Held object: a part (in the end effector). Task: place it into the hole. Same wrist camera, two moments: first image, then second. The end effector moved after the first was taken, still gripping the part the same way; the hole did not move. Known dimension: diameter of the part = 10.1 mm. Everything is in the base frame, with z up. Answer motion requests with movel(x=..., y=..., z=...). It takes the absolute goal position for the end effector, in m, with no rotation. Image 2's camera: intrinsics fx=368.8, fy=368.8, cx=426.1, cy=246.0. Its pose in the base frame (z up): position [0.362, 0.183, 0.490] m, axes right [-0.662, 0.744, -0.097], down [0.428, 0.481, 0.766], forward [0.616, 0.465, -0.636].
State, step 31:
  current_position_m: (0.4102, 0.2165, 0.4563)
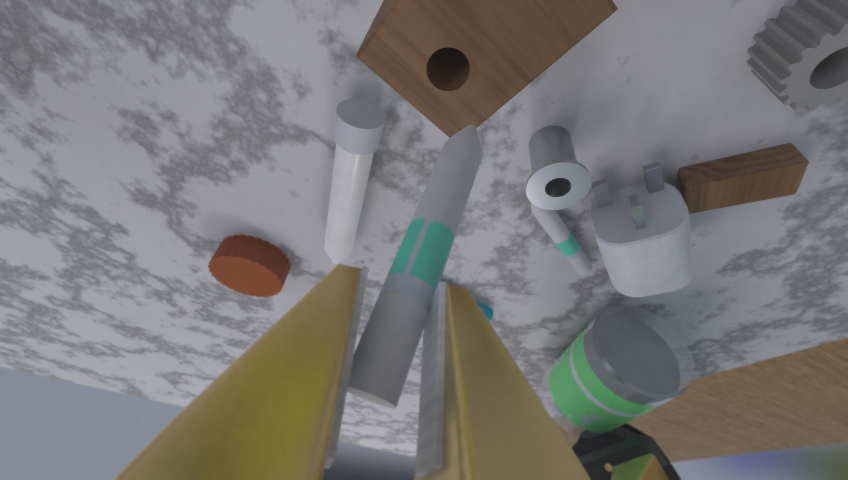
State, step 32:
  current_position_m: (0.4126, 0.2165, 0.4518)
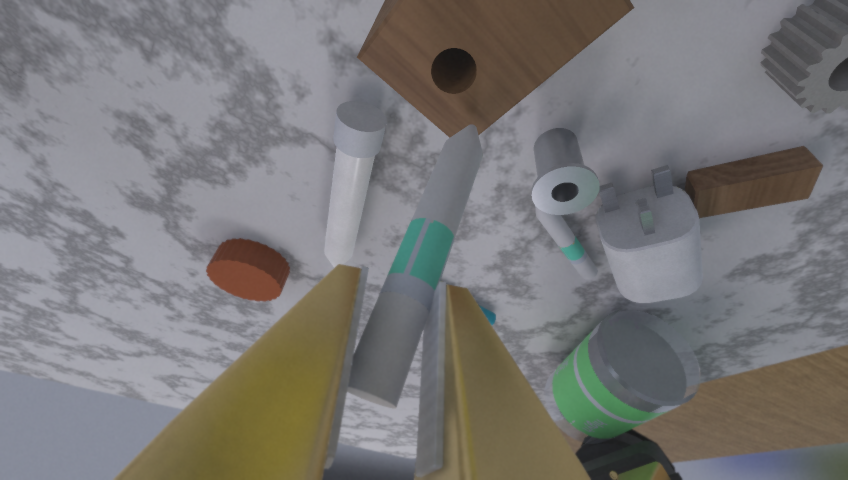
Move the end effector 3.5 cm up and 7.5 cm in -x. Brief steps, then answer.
Now at (0.4126, 0.2165, 0.4518)
Move by (-0.0750, 0.0000, 0.0350)
x: 0.4126 - 0.0750 = 0.3376
y: 0.2165 + 0.0000 = 0.2165
z: 0.4518 + 0.0350 = 0.4868
Final answer: movel(x=0.3376, y=0.2165, z=0.4868)
